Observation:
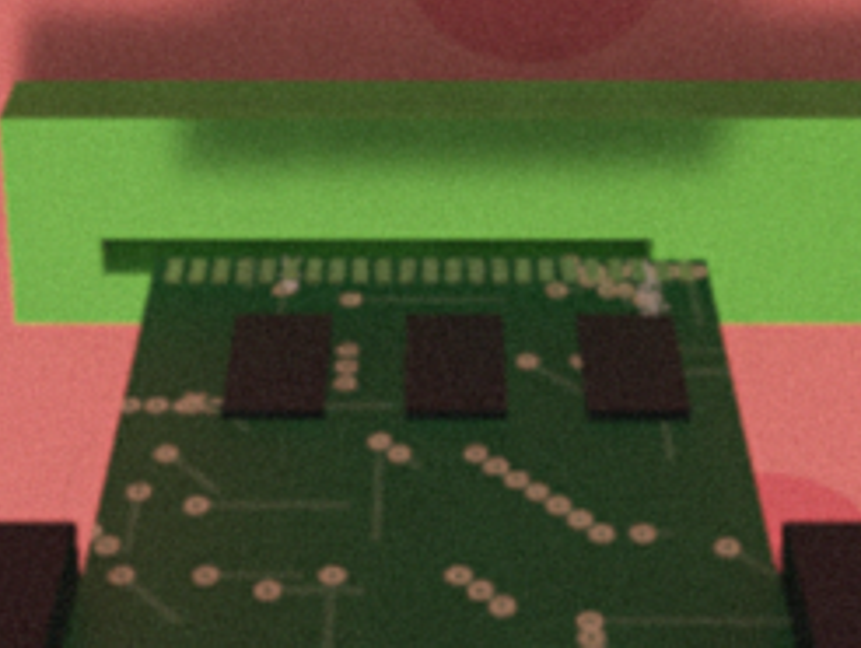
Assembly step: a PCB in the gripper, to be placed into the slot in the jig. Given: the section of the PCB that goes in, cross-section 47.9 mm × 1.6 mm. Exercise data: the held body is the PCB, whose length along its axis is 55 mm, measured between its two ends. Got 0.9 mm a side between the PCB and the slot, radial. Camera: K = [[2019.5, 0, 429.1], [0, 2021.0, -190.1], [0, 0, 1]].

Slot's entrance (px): (377, 255)
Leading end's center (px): (430, 264)
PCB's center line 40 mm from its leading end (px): (429, 586)
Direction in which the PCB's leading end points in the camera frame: [0.00, -0.34, 0.94]
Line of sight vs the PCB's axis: 33°
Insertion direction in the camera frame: [0.00, -0.34, 0.94]
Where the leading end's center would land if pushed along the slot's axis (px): (430, 227)
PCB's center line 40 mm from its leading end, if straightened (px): (430, 586)
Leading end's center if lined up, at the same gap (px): (375, 294)
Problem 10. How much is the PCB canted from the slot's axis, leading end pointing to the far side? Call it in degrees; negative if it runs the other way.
0
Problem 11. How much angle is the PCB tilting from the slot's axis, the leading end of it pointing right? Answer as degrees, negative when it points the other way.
0
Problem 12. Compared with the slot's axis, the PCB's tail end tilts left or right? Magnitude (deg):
0°
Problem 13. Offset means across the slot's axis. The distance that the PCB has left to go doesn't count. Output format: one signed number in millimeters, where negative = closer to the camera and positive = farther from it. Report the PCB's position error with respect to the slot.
-3.1
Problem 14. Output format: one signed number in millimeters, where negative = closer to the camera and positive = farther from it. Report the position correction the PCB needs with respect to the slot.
3.1
